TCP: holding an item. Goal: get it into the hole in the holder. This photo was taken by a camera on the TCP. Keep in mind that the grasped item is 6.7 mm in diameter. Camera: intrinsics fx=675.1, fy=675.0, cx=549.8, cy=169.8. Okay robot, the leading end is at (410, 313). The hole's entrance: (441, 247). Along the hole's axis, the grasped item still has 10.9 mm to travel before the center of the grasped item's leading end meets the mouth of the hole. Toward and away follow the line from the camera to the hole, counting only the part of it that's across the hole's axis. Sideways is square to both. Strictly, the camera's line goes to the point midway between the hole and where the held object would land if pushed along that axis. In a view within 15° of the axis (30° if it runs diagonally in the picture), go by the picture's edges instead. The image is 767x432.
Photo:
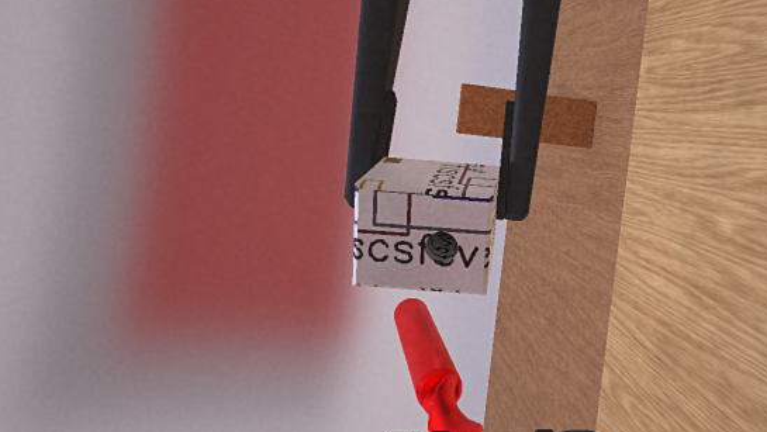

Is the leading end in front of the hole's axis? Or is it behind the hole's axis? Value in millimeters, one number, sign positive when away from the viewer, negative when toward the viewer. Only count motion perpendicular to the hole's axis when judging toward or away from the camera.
+11.1
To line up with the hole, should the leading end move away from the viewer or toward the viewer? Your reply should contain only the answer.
Toward
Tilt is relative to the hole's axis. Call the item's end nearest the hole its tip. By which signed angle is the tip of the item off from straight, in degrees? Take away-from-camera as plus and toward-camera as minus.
+13°
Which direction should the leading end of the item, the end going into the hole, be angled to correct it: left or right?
right
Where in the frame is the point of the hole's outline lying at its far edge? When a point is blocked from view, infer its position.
(435, 261)
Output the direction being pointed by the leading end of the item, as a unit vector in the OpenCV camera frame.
[-0.31, -0.09, 0.95]
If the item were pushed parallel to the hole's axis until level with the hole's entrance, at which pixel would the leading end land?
(419, 292)
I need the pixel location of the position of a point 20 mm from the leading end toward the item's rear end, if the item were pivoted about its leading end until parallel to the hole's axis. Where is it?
(389, 363)
